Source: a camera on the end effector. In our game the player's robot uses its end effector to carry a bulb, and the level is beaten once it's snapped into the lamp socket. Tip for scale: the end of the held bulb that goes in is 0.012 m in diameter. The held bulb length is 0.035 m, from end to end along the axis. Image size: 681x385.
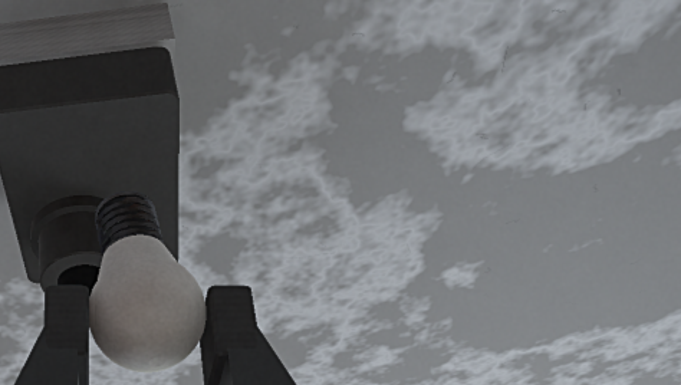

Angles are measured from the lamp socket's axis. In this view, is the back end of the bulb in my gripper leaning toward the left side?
No
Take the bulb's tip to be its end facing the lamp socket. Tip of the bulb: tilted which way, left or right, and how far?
4° to the left
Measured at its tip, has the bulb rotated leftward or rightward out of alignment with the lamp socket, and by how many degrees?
Leftward, 4°
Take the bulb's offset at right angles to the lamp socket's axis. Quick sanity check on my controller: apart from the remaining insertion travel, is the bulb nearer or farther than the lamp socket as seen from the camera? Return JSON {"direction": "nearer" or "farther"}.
{"direction": "nearer"}
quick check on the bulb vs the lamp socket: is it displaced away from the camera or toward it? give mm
toward the camera, 33.1 mm
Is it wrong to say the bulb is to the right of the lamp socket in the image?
No
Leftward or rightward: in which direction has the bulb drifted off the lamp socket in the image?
Rightward
